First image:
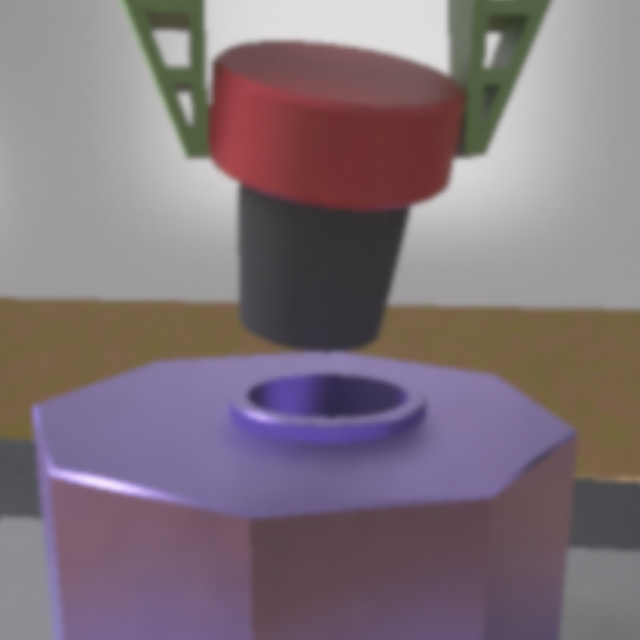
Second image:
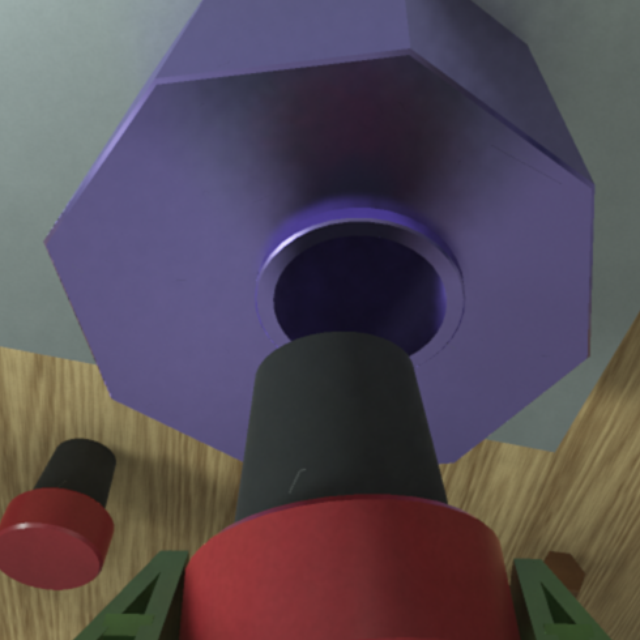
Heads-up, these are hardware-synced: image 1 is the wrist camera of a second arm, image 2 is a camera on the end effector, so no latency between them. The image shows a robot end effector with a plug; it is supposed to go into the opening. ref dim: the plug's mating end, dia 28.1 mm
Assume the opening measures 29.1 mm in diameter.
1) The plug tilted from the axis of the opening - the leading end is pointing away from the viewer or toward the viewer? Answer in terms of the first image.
Away
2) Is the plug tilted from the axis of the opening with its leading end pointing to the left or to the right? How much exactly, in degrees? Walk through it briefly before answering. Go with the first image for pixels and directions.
Leading end at (309, 322)
30 mm back along its center line: (331, 145)
If it were straight, that would be at (310, 137)
The difference has a component of 21.1 px to the right
At about 6.23 px/mm, that's 21.1 / 6.23 = 3.4 mm
Its rear end leans asin(3.4 / 30) = 7° that way, so its leading end points to the left
So: 7° left
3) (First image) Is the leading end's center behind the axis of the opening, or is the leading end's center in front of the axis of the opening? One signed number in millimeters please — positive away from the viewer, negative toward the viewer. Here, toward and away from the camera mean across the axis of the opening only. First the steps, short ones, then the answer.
The first image: leading end at (309, 322), opening at (327, 395)
The second image: leading end at (335, 379), opening at (360, 305)
Let g be the gap along the axis, d the offset away from the first image's camera, and s the offset to the right in the first image
s ≈ -3.2 mm
In the first image it looks 12.2 mm out along the axis: 0.96 g + 0.27 d = 12.2
In the second image it looks 11.2 mm out along the axis: 0.67 g - 0.74 d + 0.08 s = 11.2
Solving: g = 13.6 mm, d = -3.2 mm
So: -3.2
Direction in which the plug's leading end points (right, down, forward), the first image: [-0.12, 0.81, 0.57]
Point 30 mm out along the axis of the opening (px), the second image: (356, 460)
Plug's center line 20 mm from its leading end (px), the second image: (342, 512)
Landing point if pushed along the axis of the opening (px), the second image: (338, 317)
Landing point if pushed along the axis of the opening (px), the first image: (309, 399)
